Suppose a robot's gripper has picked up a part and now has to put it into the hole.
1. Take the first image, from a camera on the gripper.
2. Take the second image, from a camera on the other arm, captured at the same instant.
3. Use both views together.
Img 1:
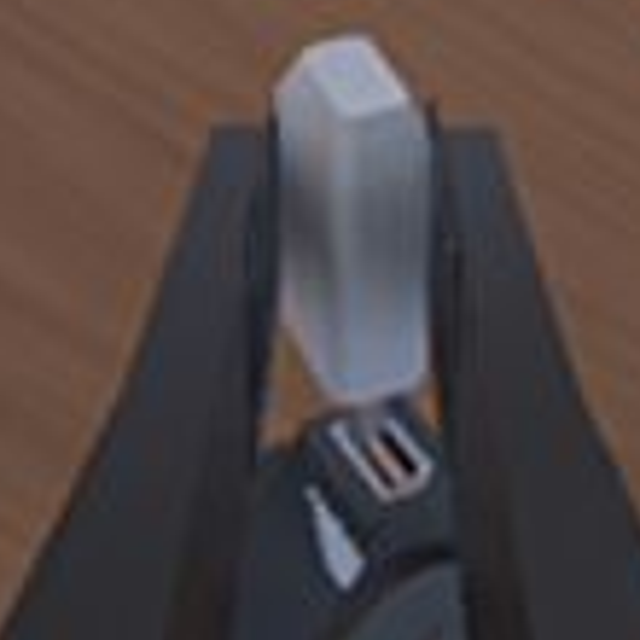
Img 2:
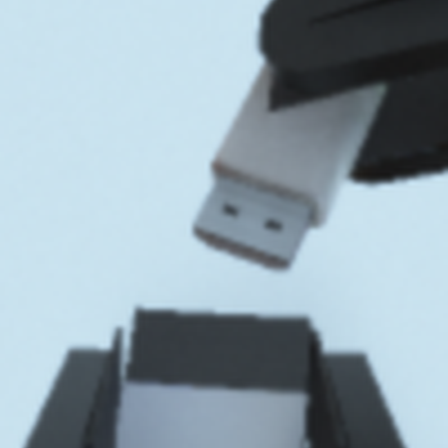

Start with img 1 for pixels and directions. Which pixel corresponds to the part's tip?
x=350, y=394
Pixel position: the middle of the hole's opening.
x=383, y=452
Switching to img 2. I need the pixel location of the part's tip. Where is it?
x=240, y=252
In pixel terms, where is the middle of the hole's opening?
x=226, y=331
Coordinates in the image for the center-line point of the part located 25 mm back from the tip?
x=310, y=108
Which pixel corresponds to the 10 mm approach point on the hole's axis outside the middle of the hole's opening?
x=233, y=263
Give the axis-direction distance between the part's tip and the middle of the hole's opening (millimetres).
10.4 mm
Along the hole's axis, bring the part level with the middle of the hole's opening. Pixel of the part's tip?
x=232, y=324
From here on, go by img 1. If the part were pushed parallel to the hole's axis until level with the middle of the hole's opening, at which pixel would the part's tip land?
x=364, y=465
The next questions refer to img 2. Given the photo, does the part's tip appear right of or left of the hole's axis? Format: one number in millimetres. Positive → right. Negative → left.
+0.7
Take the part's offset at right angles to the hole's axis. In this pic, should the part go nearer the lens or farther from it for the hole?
Farther
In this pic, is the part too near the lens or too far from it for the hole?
Too near
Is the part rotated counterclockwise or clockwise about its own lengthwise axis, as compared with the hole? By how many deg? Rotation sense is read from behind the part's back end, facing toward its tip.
0°
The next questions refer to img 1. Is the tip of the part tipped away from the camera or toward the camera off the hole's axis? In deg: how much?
away, 17°
